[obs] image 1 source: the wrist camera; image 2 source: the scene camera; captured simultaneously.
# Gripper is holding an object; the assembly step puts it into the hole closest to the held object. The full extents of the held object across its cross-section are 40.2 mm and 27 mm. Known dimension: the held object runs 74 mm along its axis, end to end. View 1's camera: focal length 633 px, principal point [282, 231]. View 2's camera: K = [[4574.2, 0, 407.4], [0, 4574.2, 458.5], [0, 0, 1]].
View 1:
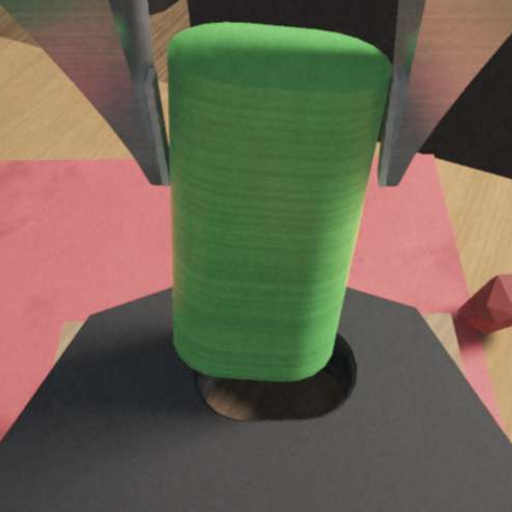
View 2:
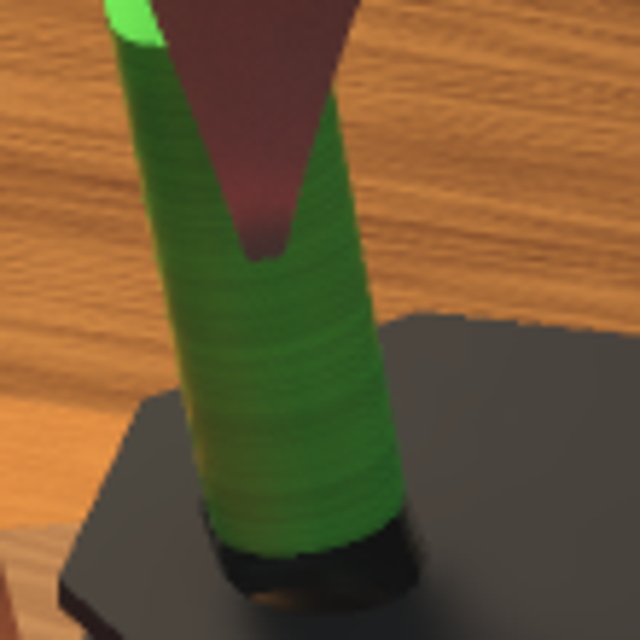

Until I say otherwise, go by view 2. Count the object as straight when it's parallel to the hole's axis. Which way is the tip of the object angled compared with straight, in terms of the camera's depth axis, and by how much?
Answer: Toward the camera, 4.0°

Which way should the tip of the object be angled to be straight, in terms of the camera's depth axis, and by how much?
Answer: Away from the camera, 4.0°

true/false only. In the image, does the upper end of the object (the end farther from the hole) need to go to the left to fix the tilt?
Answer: false

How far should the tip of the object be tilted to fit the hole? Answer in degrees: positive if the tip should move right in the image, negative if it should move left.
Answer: -10.3°

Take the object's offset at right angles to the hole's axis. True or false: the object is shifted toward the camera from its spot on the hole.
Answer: True

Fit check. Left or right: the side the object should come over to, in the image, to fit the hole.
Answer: Right

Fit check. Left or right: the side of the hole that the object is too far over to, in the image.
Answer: Left

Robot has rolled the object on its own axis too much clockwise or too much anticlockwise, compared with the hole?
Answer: clockwise

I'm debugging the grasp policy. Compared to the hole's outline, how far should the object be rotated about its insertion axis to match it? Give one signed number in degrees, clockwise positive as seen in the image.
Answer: -2.2°

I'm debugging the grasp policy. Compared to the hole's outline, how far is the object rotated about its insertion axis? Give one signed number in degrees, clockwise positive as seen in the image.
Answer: 2.2°
